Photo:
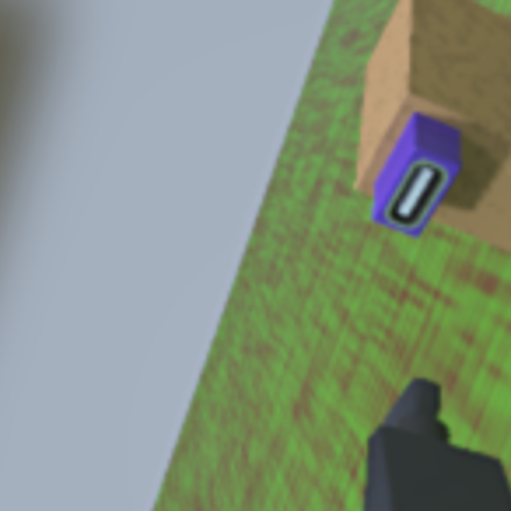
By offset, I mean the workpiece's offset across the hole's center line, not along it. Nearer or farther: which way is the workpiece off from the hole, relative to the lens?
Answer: Farther

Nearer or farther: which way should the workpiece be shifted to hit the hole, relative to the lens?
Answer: Nearer
